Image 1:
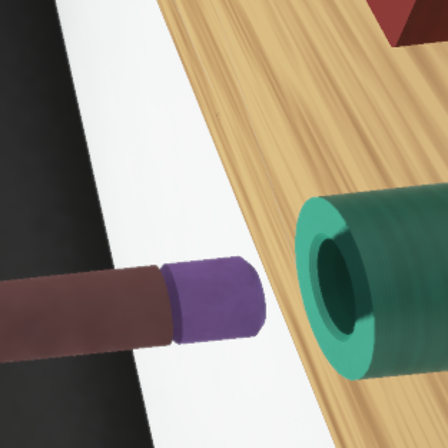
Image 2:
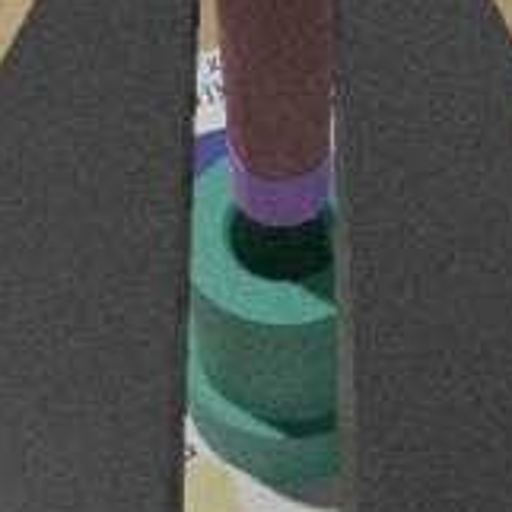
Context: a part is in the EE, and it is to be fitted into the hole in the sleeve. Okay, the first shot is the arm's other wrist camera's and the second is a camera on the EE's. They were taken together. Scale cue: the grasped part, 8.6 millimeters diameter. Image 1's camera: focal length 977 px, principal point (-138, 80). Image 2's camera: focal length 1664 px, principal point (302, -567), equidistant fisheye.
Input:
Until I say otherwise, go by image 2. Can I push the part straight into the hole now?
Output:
Yes. It's lined up and straight, so guide it straight in.
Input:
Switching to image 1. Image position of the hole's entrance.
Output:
(331, 286)
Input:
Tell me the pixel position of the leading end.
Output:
(254, 295)
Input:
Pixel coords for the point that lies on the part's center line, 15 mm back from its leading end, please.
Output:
(114, 309)
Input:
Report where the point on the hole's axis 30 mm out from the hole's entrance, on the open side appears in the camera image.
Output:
(50, 316)
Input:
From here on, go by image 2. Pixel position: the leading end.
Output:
(282, 188)
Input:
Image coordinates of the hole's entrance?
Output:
(284, 230)
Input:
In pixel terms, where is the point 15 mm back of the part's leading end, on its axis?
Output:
(278, 100)
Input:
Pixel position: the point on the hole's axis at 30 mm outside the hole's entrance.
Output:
(276, 53)
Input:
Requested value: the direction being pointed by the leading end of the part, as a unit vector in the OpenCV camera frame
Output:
[0.01, 0.82, 0.58]
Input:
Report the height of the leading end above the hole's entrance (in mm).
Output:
8.0
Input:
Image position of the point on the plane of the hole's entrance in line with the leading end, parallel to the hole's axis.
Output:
(284, 230)
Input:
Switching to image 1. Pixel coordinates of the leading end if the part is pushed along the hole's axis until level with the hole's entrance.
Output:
(331, 287)
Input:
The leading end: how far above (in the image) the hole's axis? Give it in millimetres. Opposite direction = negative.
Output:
0.0
